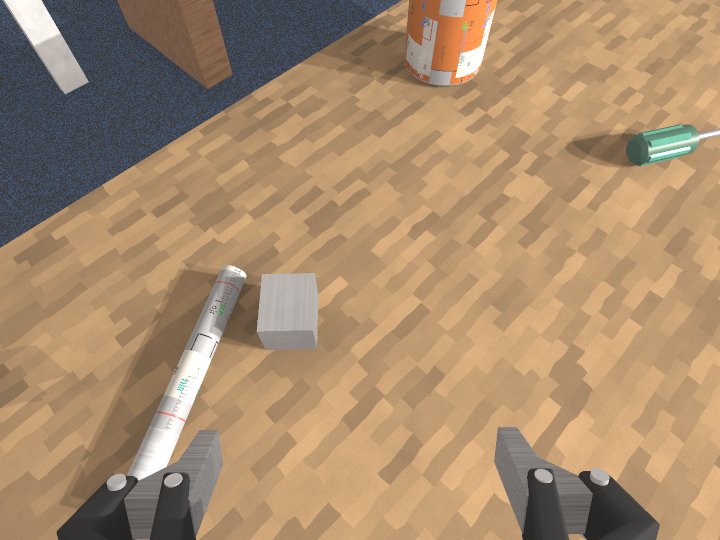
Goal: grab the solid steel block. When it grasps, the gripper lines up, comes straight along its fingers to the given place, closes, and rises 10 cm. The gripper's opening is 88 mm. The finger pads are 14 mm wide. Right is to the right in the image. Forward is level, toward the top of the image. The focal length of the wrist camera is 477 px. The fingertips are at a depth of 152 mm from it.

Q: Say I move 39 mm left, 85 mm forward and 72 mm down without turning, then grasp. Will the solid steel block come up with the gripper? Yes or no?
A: No

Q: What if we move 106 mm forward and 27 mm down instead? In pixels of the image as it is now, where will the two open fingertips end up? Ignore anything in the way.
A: [267, 226] and [450, 224]

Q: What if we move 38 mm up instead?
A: [182, 420] and [533, 417]
